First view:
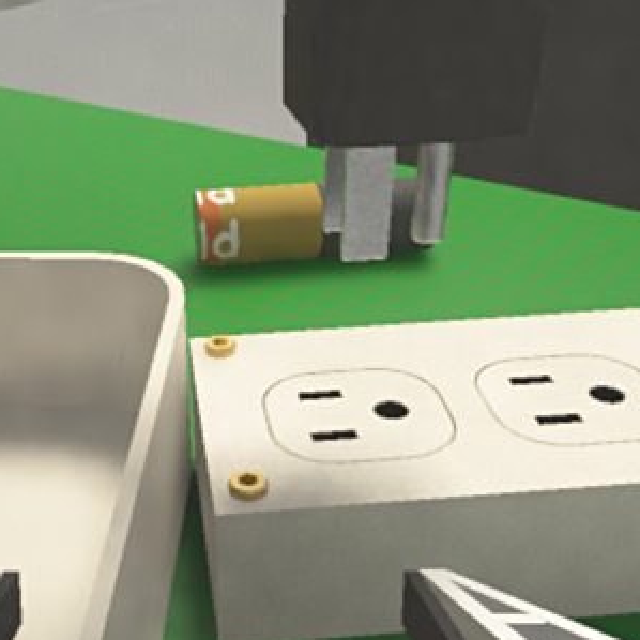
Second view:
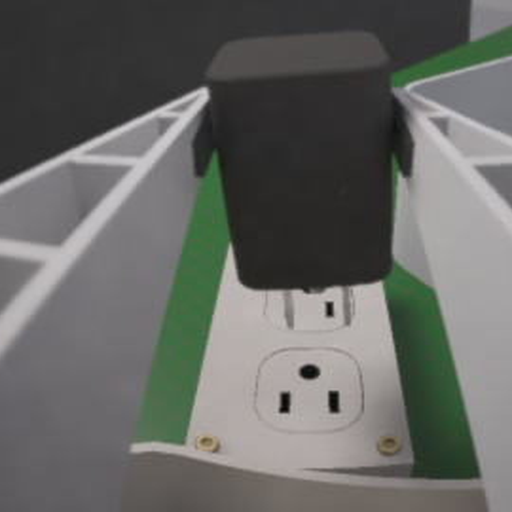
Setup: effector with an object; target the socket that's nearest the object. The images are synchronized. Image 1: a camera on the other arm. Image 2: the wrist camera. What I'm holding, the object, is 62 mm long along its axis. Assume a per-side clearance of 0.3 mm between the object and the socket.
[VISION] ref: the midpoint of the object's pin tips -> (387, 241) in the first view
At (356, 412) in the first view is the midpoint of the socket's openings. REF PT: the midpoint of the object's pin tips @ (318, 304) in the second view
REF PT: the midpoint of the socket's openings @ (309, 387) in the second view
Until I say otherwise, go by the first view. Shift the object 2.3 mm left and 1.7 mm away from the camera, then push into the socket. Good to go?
No. Tilt the object's top 3 degrees towards the camera, pivoting on its lower end. Then make that move, and slide it straight in.
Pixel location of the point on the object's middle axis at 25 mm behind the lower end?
(403, 51)
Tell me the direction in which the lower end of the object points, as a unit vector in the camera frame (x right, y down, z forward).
[0.03, 0.82, 0.58]
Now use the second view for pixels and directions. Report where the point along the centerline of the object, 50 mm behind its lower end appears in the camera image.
(302, 110)
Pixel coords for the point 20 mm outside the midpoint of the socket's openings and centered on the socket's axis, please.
(308, 340)
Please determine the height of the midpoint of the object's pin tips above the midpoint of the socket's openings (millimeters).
30.6 mm
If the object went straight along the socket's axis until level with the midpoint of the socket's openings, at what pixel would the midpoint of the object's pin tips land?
(318, 382)
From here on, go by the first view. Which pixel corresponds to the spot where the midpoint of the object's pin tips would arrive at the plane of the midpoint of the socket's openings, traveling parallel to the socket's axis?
(370, 419)
